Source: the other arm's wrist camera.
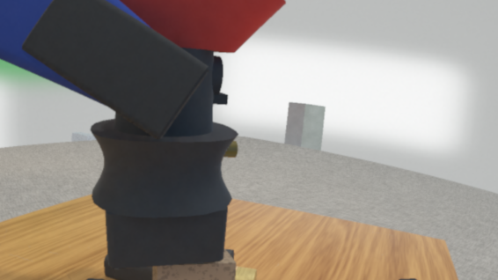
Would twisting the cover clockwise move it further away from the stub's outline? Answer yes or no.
No

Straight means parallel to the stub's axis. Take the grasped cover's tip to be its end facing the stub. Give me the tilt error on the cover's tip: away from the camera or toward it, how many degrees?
Away from the camera, 10°

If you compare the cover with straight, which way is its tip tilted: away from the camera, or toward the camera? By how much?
Away from the camera, 10 degrees

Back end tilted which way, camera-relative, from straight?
Toward the camera.

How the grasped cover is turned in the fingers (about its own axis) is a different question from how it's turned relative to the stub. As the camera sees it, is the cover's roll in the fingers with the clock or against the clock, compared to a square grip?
against the clock

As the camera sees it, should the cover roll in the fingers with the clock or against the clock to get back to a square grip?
with the clock

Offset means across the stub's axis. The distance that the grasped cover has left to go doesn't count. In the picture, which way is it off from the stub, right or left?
left

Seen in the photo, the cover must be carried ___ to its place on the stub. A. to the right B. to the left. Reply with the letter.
A

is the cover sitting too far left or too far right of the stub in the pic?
too far left
